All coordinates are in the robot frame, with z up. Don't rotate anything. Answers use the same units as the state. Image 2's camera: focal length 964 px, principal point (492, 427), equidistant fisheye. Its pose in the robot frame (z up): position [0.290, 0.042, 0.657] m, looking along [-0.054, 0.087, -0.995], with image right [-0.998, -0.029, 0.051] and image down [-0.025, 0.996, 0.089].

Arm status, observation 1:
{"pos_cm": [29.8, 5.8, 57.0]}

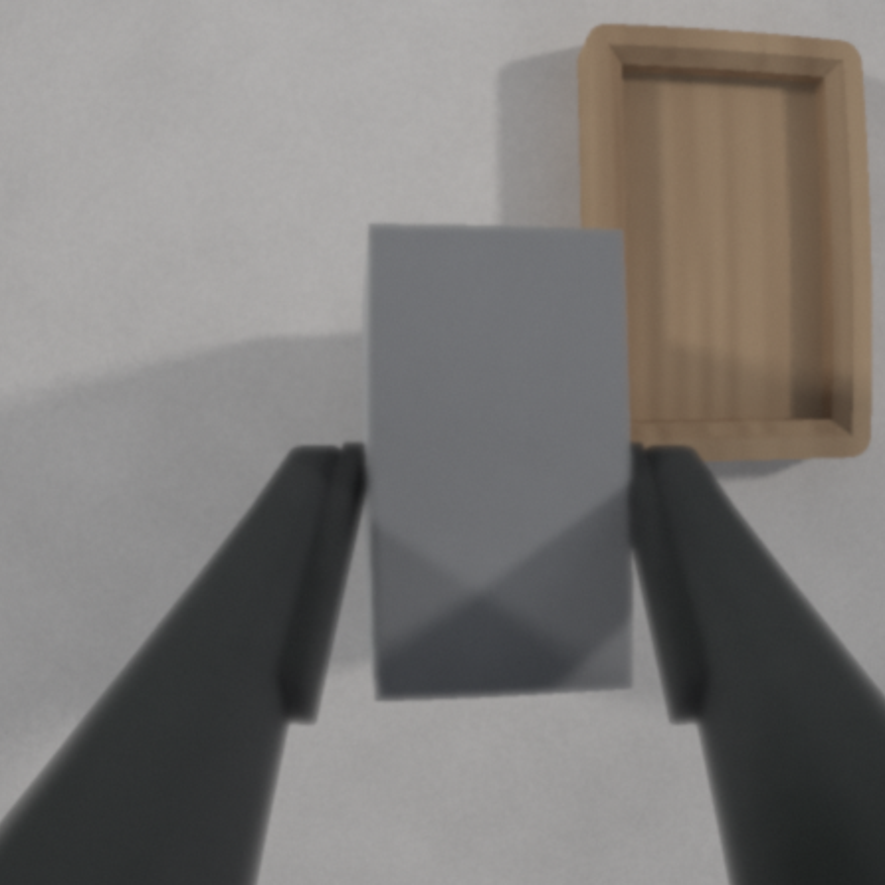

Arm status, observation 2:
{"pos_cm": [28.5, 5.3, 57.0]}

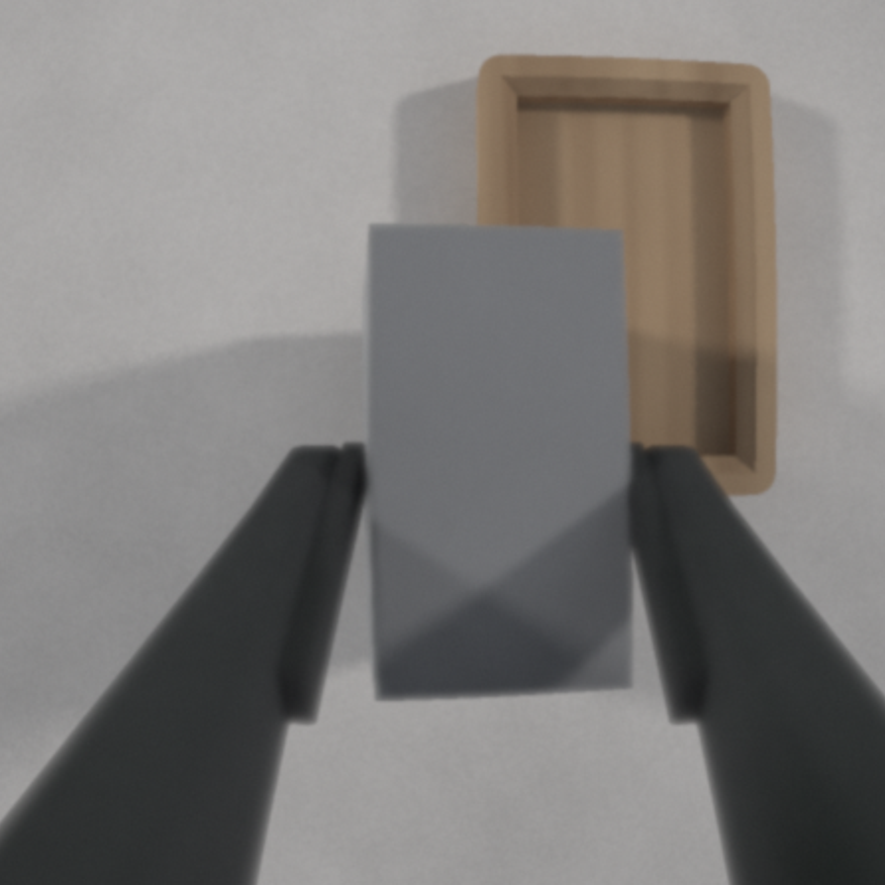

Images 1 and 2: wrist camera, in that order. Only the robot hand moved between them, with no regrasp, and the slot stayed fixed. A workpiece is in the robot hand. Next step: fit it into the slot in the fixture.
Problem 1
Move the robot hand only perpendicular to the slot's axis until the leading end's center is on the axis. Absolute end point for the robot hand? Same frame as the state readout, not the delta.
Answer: [26.5, 3.0, 57.0]
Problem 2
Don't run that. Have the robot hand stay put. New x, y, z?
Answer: [28.5, 5.3, 57.0]
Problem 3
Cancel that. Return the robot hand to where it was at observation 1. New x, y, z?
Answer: [29.8, 5.8, 57.0]
